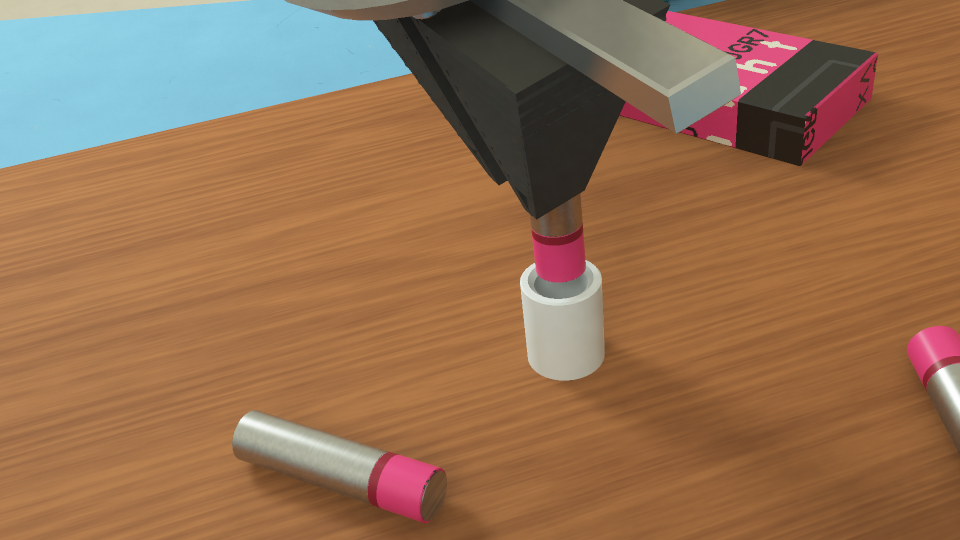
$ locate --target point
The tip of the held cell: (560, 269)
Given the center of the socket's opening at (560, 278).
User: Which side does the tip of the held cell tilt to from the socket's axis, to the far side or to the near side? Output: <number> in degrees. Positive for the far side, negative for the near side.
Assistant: -2
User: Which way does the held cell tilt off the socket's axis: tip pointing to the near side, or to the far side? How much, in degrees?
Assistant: near side, 2°
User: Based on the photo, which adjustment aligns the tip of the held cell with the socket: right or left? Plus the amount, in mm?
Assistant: left, 0.2 mm
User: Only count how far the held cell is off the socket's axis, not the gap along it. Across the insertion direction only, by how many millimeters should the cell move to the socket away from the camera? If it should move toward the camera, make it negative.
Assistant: -0.7 mm
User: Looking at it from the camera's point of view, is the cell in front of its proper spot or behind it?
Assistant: behind
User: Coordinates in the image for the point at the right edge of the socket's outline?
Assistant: (587, 276)
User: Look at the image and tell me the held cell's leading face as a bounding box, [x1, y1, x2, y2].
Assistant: [537, 255, 585, 283]
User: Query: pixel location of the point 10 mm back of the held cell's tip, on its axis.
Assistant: (557, 229)
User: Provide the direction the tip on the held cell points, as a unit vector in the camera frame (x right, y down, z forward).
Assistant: [0.12, 0.82, 0.56]
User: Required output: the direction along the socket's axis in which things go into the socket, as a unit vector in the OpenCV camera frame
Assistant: [0.11, 0.80, 0.59]
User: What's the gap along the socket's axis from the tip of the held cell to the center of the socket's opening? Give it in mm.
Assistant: 1.8 mm
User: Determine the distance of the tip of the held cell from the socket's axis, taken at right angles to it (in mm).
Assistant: 0.7 mm
